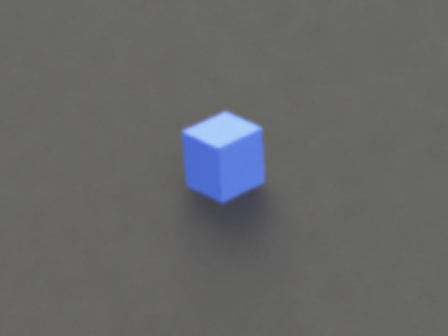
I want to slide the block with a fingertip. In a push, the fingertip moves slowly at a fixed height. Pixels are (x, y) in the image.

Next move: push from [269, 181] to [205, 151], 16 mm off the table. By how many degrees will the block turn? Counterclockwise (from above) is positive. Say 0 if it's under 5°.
-67
